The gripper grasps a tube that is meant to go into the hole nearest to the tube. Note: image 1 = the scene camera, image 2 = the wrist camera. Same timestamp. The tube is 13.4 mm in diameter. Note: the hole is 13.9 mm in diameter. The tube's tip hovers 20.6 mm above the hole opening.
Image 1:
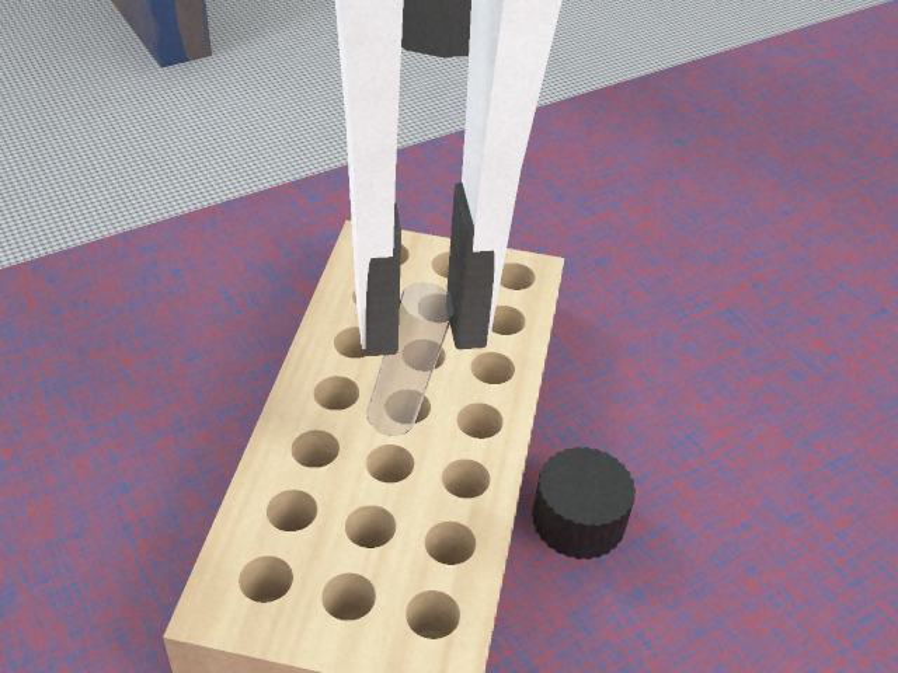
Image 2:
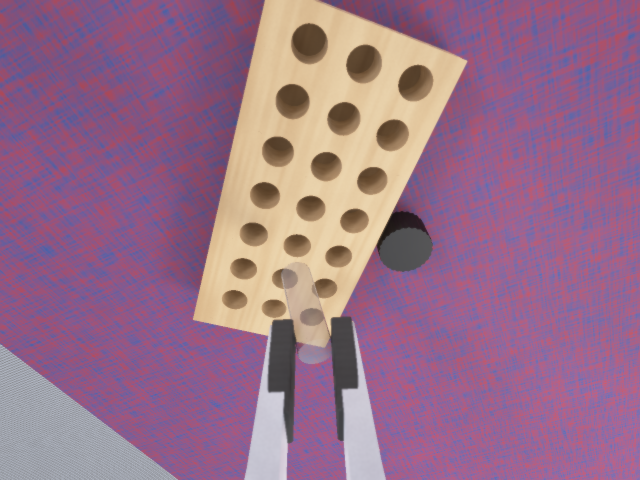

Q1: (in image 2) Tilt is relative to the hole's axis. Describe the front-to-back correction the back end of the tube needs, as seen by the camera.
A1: Leaning toward the camera

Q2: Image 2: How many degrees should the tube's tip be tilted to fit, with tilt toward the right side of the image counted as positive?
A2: 10.8°

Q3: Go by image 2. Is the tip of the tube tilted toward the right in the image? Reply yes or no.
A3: no

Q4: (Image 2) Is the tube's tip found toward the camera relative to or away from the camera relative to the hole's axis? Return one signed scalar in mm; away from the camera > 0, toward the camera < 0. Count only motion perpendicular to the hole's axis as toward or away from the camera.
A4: 0.7

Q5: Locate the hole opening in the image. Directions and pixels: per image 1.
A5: (390, 463)

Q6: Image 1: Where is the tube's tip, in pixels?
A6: (390, 418)

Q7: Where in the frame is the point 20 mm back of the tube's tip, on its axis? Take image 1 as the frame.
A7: (405, 370)

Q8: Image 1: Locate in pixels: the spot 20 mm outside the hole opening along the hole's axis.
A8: (391, 417)

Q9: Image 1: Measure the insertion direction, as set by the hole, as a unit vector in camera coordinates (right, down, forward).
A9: [-0.05, 0.70, 0.71]

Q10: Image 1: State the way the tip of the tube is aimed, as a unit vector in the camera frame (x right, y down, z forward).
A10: [-0.24, 0.67, 0.70]

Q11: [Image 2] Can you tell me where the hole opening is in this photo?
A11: (297, 245)

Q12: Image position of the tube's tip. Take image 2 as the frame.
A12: (295, 272)

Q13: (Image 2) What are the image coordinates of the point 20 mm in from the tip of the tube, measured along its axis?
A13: (303, 303)

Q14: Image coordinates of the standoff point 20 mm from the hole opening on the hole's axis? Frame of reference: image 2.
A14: (296, 270)

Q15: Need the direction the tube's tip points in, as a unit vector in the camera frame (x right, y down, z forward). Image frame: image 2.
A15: [-0.21, -0.57, 0.79]

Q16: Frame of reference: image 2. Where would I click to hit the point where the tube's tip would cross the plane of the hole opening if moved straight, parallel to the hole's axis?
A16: (296, 247)

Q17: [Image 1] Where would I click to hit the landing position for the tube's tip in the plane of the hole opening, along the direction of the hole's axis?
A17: (389, 465)

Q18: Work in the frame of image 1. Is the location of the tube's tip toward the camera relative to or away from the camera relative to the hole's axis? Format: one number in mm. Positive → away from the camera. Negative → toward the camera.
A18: -0.7
